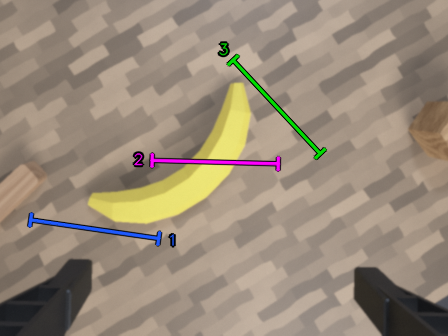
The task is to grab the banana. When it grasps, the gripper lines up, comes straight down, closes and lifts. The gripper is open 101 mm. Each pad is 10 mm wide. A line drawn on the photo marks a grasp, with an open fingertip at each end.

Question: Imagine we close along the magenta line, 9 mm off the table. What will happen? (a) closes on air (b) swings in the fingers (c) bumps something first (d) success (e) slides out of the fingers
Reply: d
